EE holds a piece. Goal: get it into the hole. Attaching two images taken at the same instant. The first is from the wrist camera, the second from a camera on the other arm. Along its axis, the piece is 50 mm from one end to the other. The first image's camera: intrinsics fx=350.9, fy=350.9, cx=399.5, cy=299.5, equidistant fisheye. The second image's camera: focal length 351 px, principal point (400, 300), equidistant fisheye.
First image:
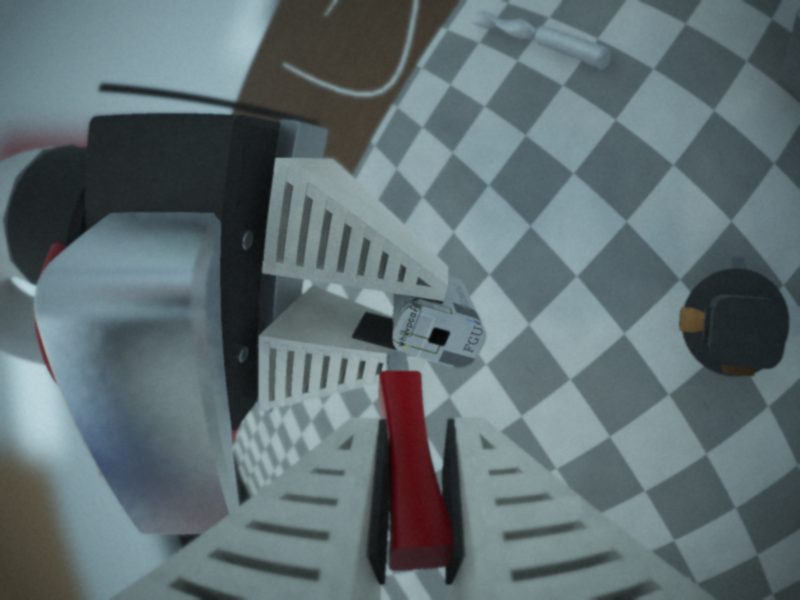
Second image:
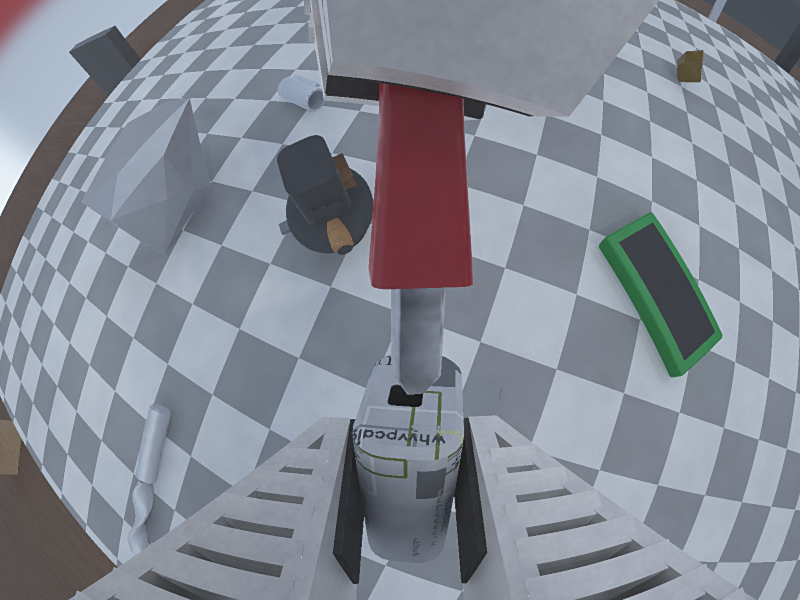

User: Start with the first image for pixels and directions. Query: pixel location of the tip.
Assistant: (395, 353)

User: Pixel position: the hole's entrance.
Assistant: (439, 336)

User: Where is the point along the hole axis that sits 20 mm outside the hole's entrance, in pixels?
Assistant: (448, 382)

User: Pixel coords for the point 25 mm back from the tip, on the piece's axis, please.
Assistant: (405, 430)

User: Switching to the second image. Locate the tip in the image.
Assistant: (414, 389)

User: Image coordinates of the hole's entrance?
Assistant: (405, 395)

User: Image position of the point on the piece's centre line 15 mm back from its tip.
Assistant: (417, 248)

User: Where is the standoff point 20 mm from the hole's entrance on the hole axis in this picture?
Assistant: (406, 268)

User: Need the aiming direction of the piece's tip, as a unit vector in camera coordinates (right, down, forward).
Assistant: [0.00, 0.95, 0.32]

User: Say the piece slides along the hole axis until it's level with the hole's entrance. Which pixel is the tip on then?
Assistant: (413, 453)

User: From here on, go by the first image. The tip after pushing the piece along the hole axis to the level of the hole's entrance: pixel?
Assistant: (395, 331)

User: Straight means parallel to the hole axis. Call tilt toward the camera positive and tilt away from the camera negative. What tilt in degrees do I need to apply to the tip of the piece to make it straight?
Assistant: -2°

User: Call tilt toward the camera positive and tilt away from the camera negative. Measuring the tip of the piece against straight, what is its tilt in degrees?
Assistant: +2°

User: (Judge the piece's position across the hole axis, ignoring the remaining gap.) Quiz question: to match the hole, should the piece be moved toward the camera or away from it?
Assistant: Away from it

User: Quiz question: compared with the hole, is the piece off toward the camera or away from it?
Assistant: Toward it

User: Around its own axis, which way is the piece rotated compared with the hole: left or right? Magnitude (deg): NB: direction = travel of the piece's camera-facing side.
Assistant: 14° left

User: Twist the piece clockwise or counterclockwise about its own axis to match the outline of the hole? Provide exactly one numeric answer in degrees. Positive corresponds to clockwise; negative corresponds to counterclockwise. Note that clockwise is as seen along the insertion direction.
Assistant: 14

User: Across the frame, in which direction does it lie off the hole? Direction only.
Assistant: left

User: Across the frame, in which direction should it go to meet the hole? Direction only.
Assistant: right

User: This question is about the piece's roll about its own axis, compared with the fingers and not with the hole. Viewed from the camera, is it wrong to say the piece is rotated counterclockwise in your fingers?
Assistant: Yes

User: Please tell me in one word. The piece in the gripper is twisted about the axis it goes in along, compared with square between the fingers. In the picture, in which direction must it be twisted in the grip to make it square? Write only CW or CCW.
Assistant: CCW

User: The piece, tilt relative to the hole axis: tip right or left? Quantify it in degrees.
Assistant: 4° left

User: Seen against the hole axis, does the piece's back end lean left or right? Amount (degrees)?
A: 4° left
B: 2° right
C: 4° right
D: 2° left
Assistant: C
